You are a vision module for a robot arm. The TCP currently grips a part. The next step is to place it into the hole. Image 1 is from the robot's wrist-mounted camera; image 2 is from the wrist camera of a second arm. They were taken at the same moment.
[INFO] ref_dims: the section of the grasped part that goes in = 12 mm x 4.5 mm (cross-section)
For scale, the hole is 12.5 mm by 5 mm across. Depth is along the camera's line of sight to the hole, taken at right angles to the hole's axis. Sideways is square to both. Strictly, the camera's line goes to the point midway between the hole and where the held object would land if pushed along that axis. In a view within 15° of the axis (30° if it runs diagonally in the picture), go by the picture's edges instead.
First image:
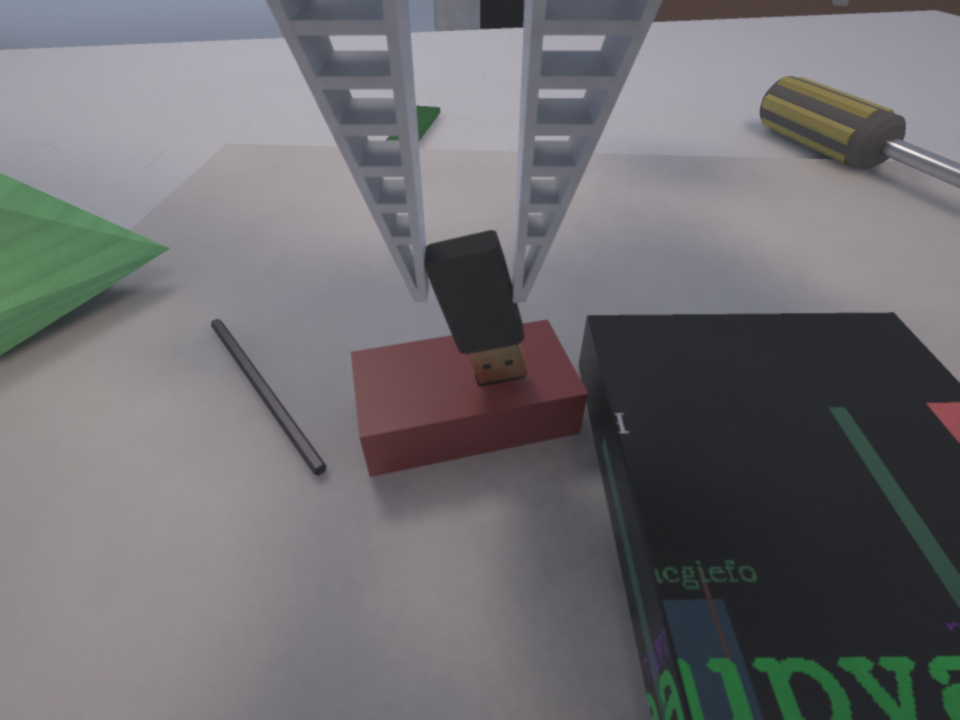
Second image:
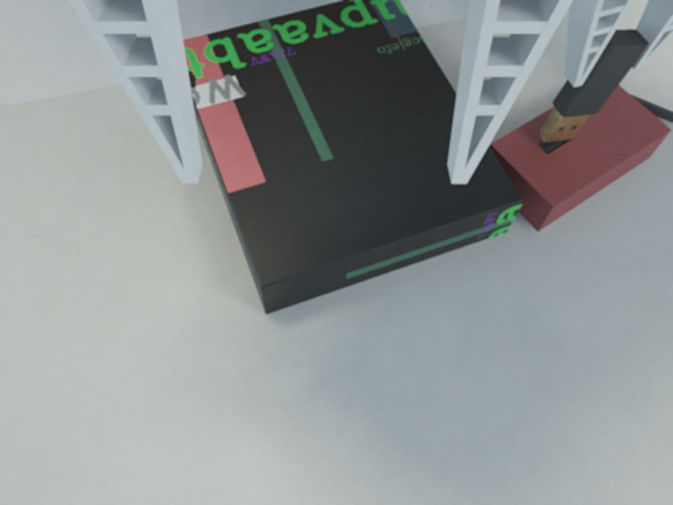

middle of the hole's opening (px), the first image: (500, 375)
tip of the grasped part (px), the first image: (502, 373)
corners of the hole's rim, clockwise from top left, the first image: (473, 373), (521, 364), (527, 378), (478, 387)
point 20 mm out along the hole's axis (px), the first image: (502, 312)
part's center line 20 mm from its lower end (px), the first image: (482, 314)
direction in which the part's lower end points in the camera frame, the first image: [0.25, 0.67, 0.70]
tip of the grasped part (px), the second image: (554, 136)
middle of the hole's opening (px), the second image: (556, 140)
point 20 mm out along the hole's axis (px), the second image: (578, 99)
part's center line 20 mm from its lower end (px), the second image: (588, 88)
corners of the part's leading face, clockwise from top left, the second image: (537, 133), (565, 129), (572, 139), (544, 143)
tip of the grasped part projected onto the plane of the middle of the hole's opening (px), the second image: (553, 139)
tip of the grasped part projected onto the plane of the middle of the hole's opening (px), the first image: (502, 378)
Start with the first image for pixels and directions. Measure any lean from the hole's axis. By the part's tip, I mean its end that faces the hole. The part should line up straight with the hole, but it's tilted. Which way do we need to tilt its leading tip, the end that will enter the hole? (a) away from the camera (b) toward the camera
b
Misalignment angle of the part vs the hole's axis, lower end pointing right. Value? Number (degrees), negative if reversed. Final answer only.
14
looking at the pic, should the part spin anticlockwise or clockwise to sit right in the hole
anticlockwise
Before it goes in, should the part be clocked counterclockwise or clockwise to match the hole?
counterclockwise
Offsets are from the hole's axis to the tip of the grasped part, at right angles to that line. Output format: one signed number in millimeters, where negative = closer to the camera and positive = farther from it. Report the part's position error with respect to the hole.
-0.8
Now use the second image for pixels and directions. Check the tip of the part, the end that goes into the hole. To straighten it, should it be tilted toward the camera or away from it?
Away from it
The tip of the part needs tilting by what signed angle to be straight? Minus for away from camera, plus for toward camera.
-13°
